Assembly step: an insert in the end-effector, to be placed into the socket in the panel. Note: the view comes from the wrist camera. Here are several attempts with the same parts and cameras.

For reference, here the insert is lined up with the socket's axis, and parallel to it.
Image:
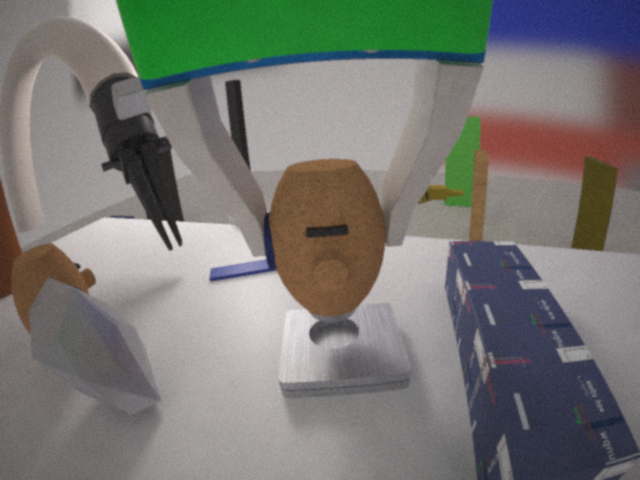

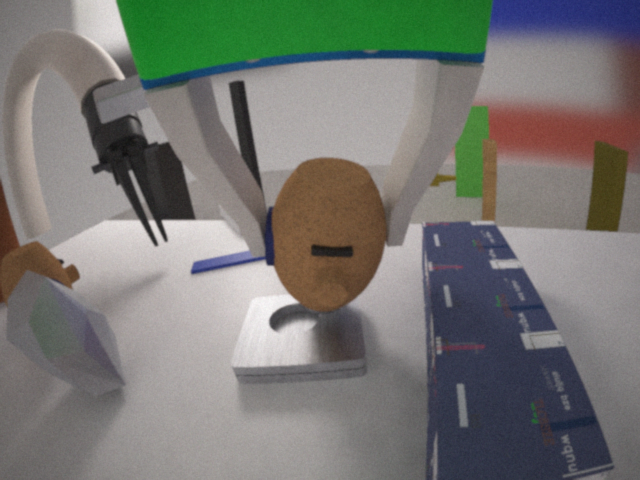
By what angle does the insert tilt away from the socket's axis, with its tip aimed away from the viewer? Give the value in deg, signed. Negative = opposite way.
15
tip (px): (321, 297)
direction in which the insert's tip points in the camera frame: [-0.06, 0.80, 0.60]
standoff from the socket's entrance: 0.58 cm

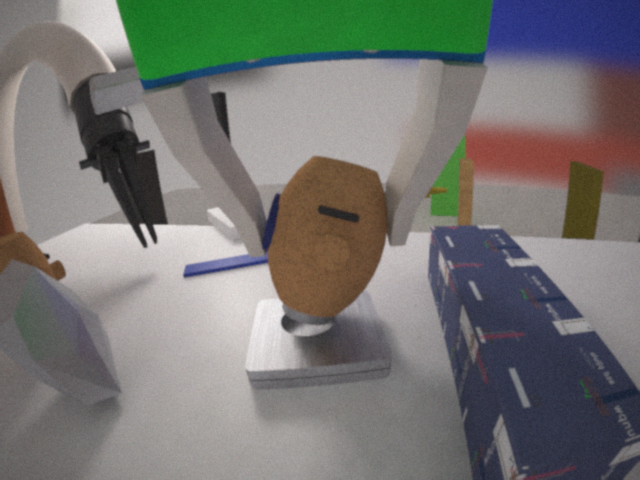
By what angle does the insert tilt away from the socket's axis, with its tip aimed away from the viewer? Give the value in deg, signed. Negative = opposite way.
-9
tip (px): (306, 313)
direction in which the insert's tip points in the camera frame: [-0.24, 0.96, 0.16]
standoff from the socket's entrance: 0.49 cm

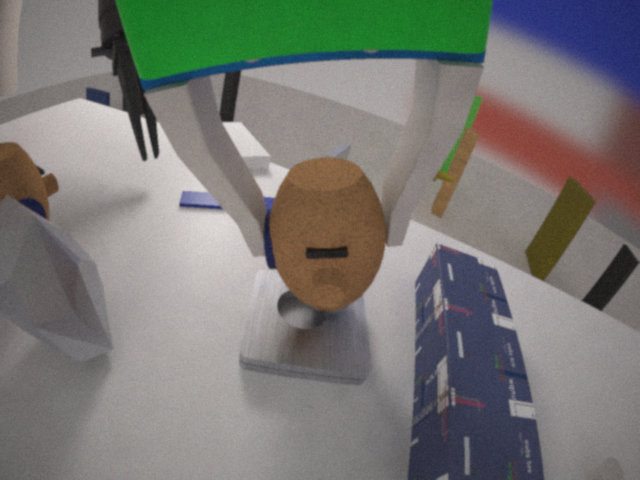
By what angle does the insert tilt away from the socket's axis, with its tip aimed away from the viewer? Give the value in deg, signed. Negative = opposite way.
6
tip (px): (329, 296)
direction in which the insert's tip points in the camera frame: [0.05, 0.79, 0.61]
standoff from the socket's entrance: 0.38 cm

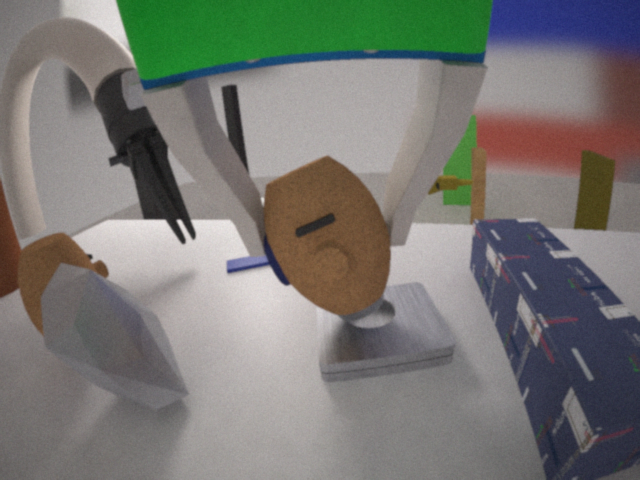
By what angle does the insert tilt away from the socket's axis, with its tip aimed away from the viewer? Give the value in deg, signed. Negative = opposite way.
-4
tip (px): (361, 305)
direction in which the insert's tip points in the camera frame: [0.42, 0.87, 0.26]
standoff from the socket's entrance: 0.69 cm

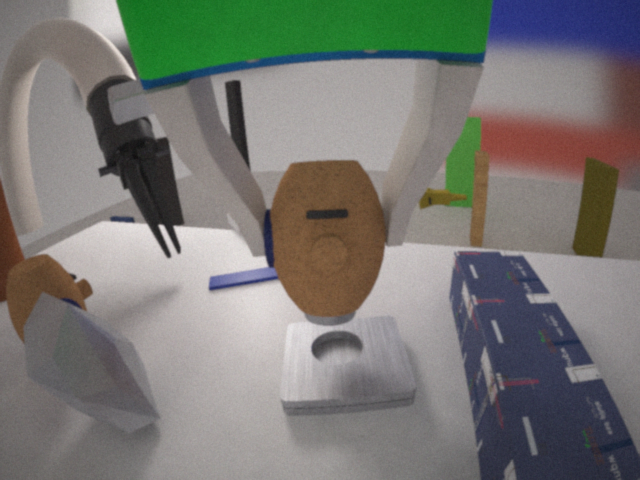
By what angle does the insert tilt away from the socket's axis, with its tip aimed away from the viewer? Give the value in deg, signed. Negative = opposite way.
-12
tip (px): (330, 315)
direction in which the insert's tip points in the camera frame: [0.04, 0.98, 0.19]
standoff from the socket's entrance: 2.24 cm

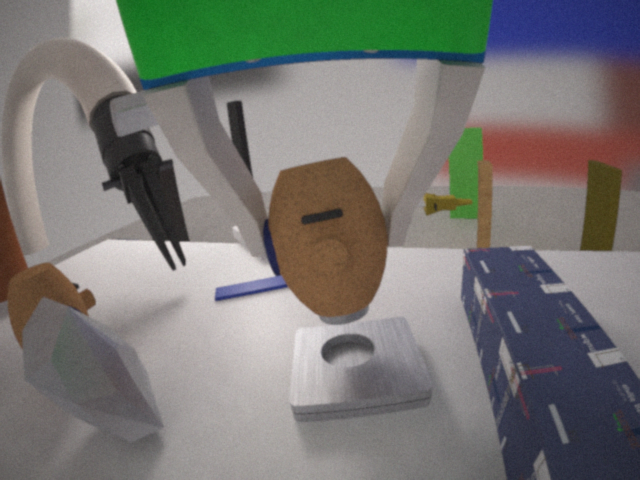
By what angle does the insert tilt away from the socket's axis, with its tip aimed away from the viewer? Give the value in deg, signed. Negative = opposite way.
-7
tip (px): (344, 313)
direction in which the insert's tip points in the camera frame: [0.21, 0.96, 0.20]
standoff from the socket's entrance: 1.95 cm

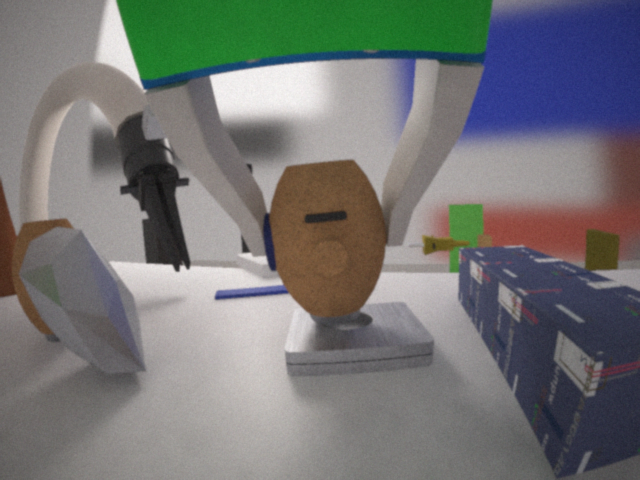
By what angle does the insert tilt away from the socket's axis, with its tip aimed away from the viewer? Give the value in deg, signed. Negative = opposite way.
7
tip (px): (335, 314)
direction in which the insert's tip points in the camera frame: [0.10, 0.97, 0.22]
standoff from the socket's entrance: 0.37 cm
